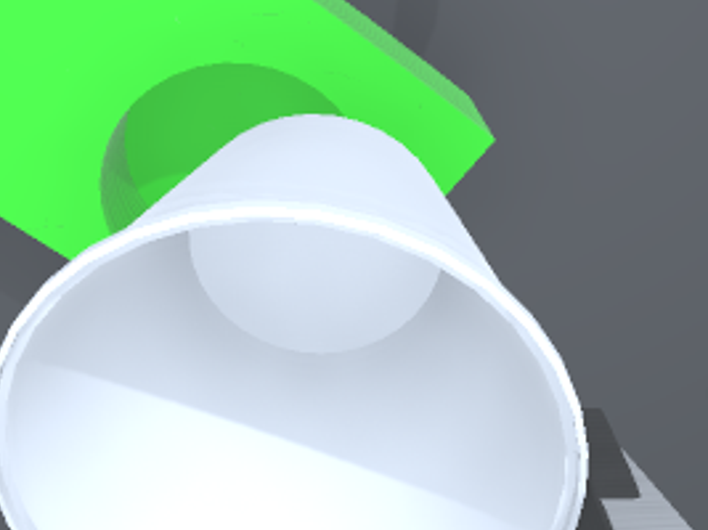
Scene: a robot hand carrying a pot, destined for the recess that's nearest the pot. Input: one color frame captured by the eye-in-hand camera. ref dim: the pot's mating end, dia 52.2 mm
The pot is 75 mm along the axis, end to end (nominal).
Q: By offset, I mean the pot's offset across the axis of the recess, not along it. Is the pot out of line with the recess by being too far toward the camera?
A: No

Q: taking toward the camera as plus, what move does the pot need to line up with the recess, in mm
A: +4 mm

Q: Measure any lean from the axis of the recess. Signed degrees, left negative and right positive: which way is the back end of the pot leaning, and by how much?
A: -4°

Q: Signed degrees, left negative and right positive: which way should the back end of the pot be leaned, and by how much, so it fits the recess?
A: +4°

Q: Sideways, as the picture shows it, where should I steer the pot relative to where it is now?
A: Further left

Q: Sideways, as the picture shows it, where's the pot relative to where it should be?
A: Too far right

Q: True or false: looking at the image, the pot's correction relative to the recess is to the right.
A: False
